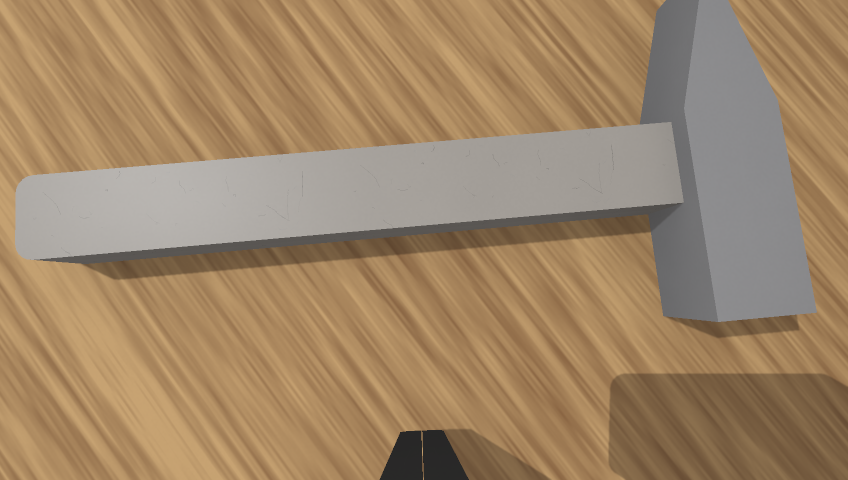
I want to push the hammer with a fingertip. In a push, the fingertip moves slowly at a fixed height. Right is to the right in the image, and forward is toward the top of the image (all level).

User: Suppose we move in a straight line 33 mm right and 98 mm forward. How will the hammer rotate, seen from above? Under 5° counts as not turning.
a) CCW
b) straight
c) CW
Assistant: c
